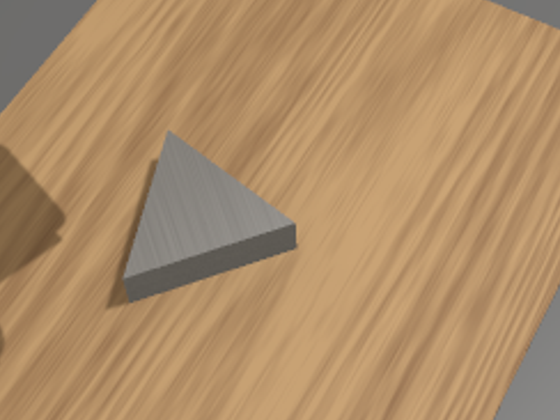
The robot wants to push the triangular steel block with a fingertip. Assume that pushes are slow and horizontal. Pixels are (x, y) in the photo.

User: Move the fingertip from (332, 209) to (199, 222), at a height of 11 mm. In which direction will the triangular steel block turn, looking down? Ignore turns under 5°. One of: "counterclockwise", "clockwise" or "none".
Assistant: clockwise
